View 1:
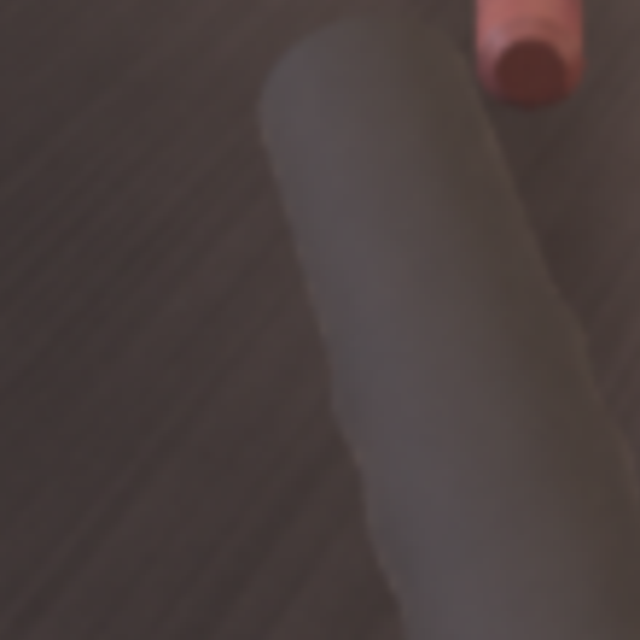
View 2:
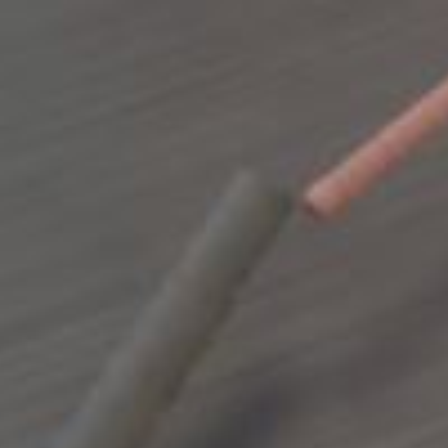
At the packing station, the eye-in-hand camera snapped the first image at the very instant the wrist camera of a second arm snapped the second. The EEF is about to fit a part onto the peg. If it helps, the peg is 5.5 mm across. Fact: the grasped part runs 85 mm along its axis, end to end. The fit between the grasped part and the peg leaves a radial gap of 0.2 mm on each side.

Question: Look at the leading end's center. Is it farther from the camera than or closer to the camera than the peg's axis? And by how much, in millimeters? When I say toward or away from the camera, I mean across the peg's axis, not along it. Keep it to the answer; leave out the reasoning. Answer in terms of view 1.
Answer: farther, 1.0 mm

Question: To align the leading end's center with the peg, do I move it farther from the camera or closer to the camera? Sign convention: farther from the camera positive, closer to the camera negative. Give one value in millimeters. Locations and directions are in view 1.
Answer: -1.0

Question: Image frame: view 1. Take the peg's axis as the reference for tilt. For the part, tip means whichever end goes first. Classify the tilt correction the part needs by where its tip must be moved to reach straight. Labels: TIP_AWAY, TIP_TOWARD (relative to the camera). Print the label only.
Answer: TIP_AWAY

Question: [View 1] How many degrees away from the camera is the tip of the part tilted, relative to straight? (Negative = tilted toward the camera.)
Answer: -11.2°

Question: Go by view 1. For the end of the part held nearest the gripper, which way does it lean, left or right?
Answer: right

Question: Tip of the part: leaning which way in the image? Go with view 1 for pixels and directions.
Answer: Left
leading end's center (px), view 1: (364,96)
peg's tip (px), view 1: (530,70)
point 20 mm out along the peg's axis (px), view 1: (533,272)
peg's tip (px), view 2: (311,210)
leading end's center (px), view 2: (268,188)
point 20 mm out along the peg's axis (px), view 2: (217,286)
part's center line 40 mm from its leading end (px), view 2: (130,400)
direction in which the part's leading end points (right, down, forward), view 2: [0.48, -0.81, 0.35]
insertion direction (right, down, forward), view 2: [0.68, -0.58, 0.46]
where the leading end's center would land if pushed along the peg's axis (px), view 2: (276,182)
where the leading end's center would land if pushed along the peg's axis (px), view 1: (366,81)

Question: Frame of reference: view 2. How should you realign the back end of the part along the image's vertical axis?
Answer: Tilt it up

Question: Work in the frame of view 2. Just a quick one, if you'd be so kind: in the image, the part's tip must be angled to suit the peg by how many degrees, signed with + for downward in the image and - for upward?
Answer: +18.1°
